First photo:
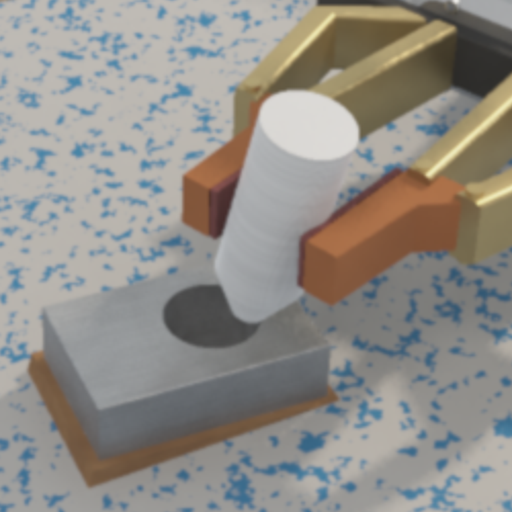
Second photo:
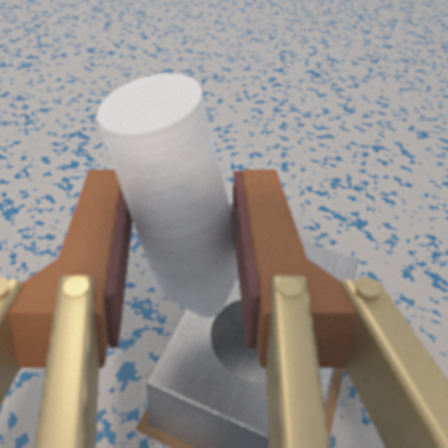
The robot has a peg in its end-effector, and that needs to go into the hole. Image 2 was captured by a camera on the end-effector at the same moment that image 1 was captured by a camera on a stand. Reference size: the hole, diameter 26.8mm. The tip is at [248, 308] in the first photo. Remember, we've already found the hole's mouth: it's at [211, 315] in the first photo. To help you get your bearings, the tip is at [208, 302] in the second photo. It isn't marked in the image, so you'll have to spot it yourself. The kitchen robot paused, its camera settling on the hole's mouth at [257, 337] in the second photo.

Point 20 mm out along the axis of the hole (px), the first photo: [213, 258]
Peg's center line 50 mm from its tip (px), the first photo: [293, 173]
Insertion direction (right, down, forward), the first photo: [0.03, 0.84, 0.54]
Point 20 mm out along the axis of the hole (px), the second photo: [262, 285]
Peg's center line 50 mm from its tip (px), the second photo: [166, 159]
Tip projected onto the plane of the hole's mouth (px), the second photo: [207, 331]
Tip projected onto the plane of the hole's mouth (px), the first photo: [247, 342]

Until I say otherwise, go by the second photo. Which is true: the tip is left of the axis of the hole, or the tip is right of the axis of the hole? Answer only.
Left

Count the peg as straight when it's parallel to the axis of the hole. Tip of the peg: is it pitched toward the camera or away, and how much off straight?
Away, 3°

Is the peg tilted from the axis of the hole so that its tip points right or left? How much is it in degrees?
Right, 13°

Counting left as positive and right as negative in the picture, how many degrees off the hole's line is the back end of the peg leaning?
13°

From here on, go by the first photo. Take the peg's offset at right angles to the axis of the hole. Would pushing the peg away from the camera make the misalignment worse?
No
